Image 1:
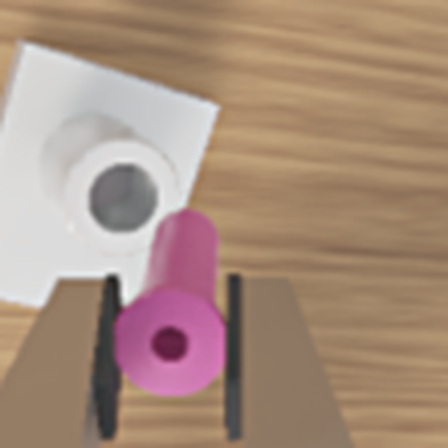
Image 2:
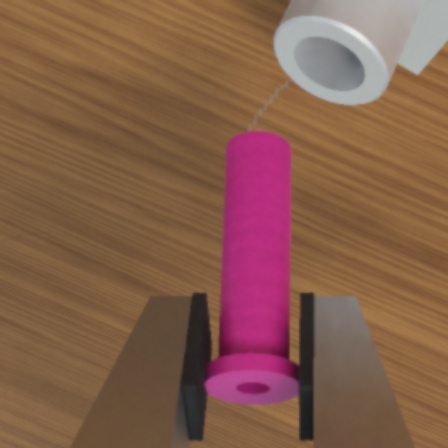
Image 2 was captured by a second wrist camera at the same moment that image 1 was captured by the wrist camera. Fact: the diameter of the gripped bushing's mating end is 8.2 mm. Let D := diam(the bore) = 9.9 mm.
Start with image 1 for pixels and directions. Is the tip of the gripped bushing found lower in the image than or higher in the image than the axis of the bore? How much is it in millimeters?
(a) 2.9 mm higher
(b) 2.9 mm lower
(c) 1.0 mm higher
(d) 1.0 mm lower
d
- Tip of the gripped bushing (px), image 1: (185, 240)
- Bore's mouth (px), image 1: (123, 199)
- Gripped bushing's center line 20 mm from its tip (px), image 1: (176, 300)
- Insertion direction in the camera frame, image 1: [-0.36, -0.40, 0.85]
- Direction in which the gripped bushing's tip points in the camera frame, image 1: [0.00, -0.42, 0.91]
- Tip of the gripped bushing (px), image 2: (258, 150)
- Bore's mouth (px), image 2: (329, 64)
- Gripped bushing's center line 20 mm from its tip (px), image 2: (255, 296)
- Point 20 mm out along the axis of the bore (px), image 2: (271, 188)
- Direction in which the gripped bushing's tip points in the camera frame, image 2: [0.00, -0.93, 0.36]
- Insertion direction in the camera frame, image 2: [0.36, -0.87, 0.35]
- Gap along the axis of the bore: 16.1 mm
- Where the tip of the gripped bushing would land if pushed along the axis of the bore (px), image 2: (306, 52)
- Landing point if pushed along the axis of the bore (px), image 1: (147, 204)
